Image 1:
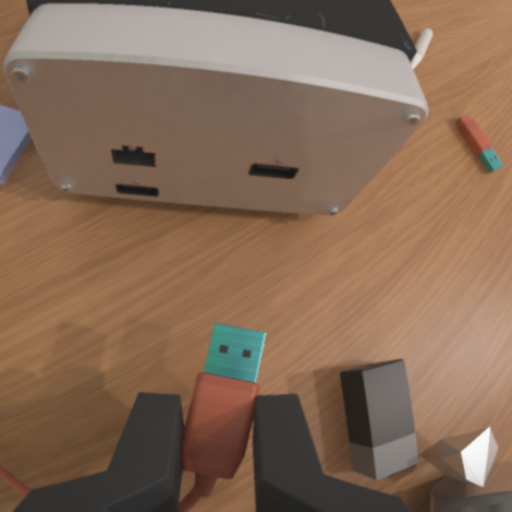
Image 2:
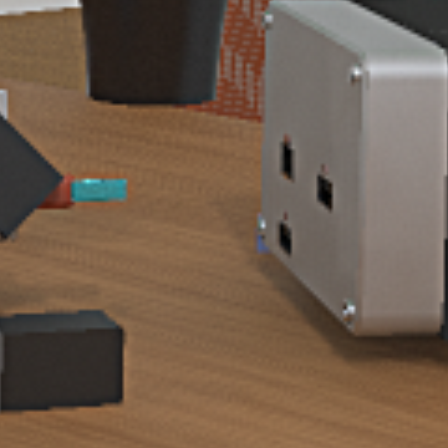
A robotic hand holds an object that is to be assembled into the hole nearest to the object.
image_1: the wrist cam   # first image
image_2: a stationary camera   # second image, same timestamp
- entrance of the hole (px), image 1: (273, 171)
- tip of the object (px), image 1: (240, 328)
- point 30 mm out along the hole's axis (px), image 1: (278, 274)
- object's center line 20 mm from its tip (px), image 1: (221, 410)
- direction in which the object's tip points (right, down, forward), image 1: [0.21, -0.86, 0.46]
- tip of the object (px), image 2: (126, 189)
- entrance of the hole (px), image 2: (325, 192)
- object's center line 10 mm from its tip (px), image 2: (82, 190)
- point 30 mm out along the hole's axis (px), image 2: (193, 194)
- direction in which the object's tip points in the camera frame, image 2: [1.00, -0.03, 0.03]
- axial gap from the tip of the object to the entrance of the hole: 44 mm
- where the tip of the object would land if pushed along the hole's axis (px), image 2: (315, 185)
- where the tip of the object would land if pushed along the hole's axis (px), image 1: (240, 168)
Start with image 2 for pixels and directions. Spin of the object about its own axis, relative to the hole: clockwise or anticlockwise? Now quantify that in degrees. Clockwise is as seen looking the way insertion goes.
10° anticlockwise
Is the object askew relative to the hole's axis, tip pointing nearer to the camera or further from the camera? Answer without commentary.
nearer
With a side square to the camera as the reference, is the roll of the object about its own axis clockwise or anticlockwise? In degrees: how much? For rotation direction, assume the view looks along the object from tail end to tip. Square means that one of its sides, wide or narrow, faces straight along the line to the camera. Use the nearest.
Can't tell exactly from this view: probably between 6° clockwise and 27° anticlockwise. I'd look again from closer, or from another side.
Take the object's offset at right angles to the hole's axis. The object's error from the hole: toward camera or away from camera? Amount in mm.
Away from camera, 9 mm.
